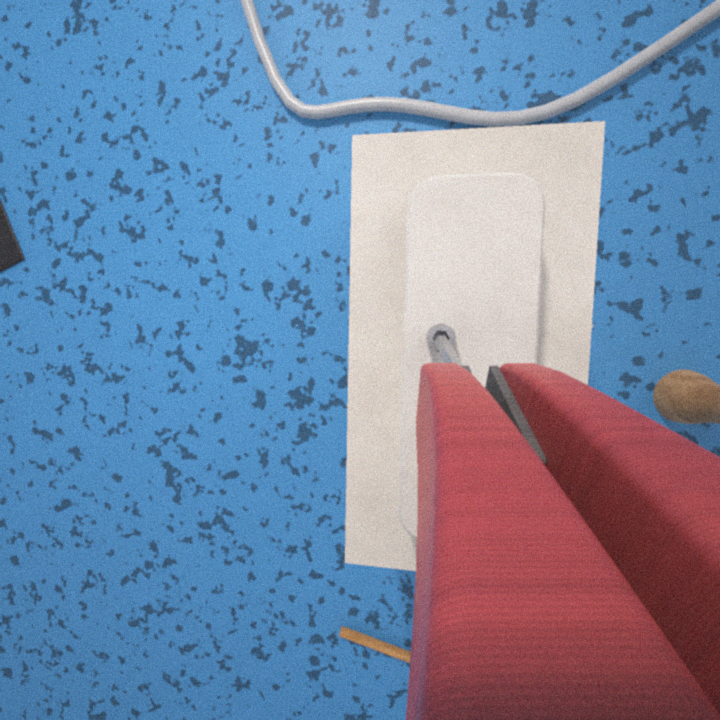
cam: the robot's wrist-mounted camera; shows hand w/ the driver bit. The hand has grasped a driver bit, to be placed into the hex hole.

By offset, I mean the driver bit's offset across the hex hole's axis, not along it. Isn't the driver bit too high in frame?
No
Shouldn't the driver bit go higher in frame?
Yes
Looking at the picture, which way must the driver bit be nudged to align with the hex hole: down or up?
Up
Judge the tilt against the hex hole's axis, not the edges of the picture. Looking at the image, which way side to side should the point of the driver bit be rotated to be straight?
Right
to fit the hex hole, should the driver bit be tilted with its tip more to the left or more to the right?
right
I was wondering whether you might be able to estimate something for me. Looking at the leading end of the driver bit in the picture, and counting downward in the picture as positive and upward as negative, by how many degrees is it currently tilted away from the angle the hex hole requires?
-18°
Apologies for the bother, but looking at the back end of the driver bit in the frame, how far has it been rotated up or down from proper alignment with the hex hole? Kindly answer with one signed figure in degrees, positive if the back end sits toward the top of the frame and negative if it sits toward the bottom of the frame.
-18°
